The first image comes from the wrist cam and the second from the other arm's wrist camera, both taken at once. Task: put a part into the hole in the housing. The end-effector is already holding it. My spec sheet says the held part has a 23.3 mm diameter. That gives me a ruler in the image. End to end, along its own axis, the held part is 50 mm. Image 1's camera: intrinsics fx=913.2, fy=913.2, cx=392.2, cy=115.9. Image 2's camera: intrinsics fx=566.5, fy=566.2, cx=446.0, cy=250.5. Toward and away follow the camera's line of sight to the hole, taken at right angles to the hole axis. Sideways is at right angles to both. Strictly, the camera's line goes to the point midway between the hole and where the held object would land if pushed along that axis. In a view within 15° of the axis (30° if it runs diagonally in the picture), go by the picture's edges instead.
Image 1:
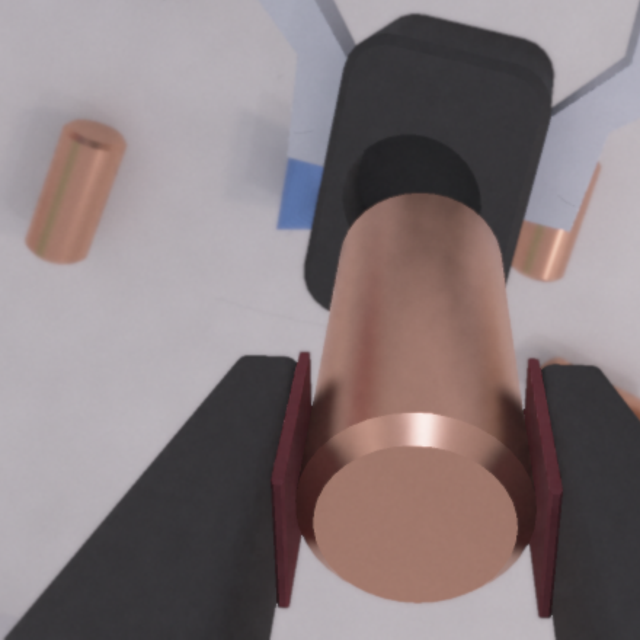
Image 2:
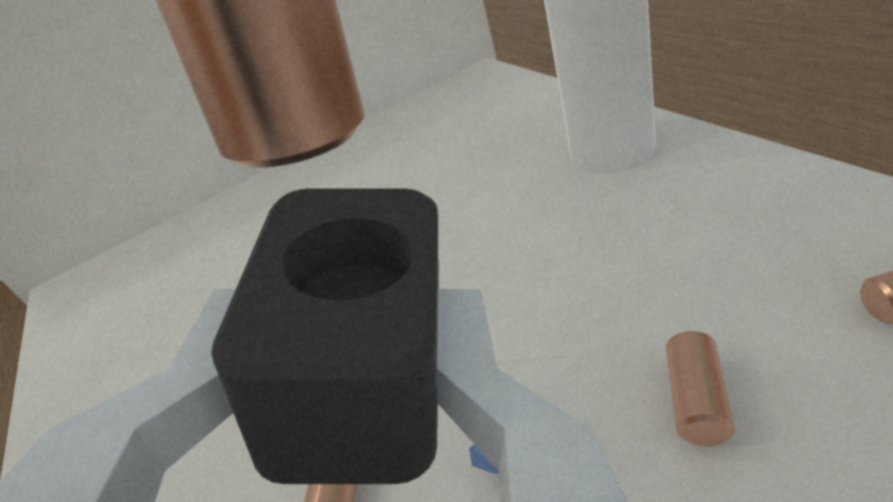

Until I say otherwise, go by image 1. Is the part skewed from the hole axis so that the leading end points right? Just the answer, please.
No
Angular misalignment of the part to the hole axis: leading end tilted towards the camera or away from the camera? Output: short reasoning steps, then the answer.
Leading end at (420, 259)
50 mm back along its center line: (415, 526)
If it were straight, that would be at (336, 458)
The difference has a component of 31.9 px away from the camera
At about 9.12 px/mm, that's 31.9 / 9.12 = 3.5 mm
Its tail end leans asin(3.5 / 50) = 4° that way, so its leading end points towards the camera
So: Towards
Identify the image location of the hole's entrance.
(410, 202)
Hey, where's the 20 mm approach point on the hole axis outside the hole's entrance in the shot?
(389, 243)
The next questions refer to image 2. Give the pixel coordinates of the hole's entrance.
(348, 255)
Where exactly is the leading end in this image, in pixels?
(296, 141)
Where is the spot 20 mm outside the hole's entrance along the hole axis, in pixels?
(334, 162)
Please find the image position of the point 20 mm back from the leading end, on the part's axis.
(252, 8)
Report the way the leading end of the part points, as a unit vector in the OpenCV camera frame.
[0.17, 0.83, 0.53]
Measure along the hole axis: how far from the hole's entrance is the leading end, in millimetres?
24.3 mm
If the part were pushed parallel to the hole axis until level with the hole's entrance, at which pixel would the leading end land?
(318, 258)
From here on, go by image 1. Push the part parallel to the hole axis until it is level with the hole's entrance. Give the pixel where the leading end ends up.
(442, 206)
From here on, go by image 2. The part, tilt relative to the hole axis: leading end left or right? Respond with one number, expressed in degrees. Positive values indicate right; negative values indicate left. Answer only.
8
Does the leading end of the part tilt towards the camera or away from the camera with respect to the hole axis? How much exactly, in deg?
Towards, 8 degrees
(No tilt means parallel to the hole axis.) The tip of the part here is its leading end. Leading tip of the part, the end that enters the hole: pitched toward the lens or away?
Toward the lens
